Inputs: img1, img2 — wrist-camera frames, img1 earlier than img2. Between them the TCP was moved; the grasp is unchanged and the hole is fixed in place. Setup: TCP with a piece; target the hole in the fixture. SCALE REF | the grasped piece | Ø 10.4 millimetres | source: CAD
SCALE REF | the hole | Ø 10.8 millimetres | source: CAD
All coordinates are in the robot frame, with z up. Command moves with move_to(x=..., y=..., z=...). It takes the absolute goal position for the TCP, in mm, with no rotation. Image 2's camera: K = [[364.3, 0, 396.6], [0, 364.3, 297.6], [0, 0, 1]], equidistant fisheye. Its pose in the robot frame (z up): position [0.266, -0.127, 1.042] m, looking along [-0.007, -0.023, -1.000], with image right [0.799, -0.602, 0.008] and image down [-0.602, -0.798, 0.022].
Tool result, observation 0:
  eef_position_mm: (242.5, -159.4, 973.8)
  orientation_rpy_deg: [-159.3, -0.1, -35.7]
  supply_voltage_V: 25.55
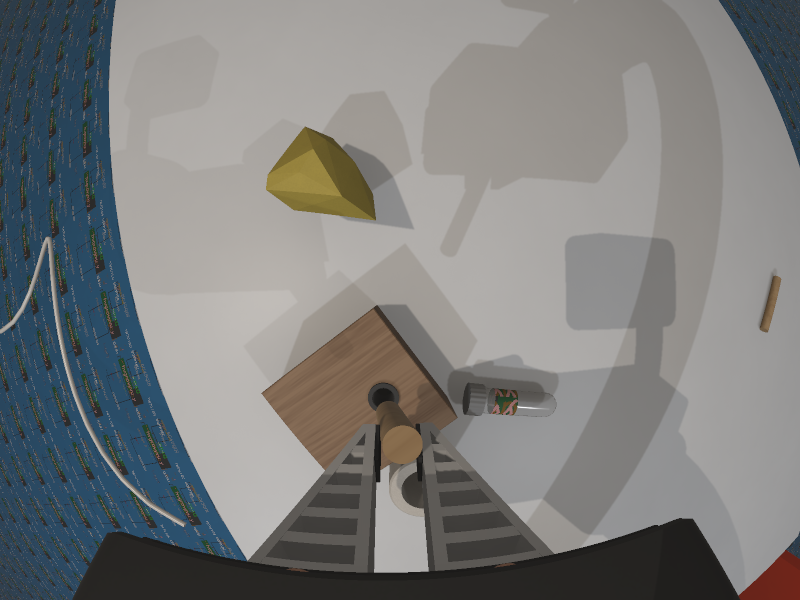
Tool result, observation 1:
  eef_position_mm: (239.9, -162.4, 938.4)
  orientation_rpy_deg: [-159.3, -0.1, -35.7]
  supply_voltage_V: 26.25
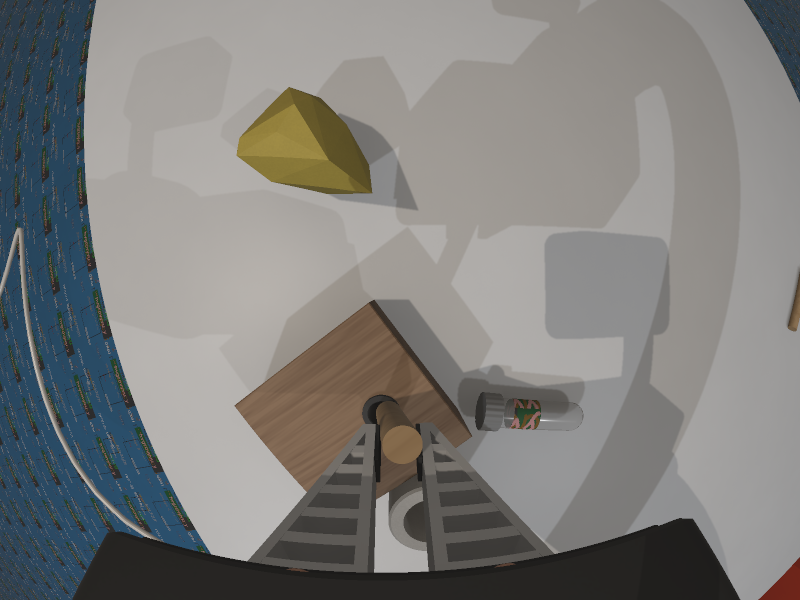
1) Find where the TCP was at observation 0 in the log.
(242.5, -159.4, 973.8)

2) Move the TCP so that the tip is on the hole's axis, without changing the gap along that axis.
move_to(x=237.0, y=-161.2, z=938.4)

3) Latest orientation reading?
[-159.3, -0.1, -35.7]
